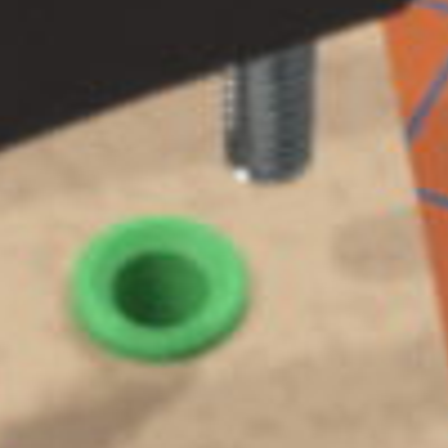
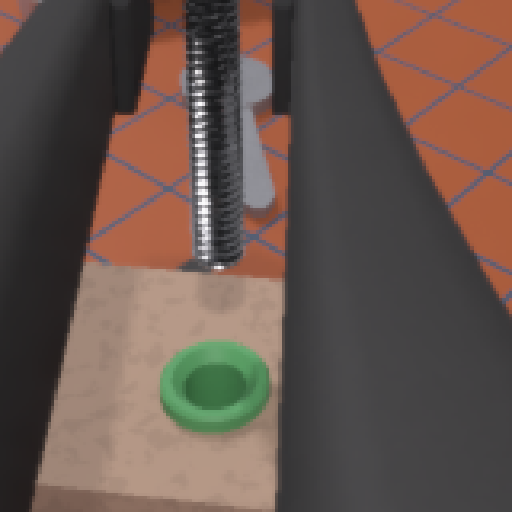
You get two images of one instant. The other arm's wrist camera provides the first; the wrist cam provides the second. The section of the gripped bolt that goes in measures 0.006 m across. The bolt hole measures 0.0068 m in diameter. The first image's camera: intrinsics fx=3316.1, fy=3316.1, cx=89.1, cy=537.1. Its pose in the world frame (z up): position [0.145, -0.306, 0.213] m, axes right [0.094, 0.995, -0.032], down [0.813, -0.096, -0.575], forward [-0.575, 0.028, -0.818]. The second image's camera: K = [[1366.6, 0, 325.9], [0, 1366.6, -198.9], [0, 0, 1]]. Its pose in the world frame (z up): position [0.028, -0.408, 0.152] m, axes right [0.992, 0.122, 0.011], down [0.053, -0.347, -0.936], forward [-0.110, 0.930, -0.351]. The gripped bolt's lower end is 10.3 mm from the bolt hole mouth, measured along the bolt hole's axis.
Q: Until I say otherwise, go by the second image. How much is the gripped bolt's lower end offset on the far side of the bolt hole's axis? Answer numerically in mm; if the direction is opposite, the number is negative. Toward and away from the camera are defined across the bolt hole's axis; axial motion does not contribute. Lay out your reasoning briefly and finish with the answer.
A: The second image: lower end at [218, 254], bolt hole at [214, 377]
The first image: lower end at [268, 155], bolt hole at [159, 277]
Let g be the gap along the axis, d the offset away from the second image's camera, and s the offset to the right in the second image
s ≈ 0.7 mm
In the second image it looks 12.5 mm out along the axis: 0.73 g + 0.69 d = 12.5
In the first image it looks 7.3 mm across the axis (right is positive): 0.96 d + 0.3 s = 7.3
Solving: g = 10.1 mm, d = 7.4 mm
So: 7.4
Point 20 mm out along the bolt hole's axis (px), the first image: [154, 71]
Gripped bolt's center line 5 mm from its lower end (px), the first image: [269, 102]
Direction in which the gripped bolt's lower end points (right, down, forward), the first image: [0.03, 0.58, 0.81]
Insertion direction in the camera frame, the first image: [0.03, 0.57, 0.82]
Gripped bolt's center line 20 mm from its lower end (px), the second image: [214, 98]
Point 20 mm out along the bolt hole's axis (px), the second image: [211, 224]
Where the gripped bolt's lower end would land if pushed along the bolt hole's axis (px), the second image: [220, 328]
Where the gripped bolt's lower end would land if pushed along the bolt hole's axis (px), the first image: [266, 257]
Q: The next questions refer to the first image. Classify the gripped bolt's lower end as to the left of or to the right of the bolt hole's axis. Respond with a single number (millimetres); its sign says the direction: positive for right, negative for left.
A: 7.2
